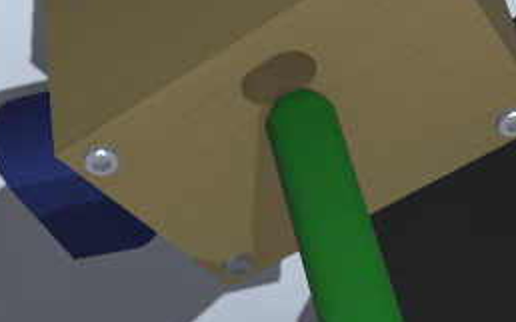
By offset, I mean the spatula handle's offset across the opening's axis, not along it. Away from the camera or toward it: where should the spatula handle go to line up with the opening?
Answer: Toward it

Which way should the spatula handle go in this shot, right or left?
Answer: It should go left.

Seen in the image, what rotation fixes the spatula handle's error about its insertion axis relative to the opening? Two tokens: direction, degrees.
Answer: anticlockwise 17

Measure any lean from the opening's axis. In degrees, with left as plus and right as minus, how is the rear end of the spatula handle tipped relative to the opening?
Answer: -3°

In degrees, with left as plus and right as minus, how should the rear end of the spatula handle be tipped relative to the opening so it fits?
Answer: +3°

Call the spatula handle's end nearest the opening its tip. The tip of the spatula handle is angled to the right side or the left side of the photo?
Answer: It is angled to the left side.
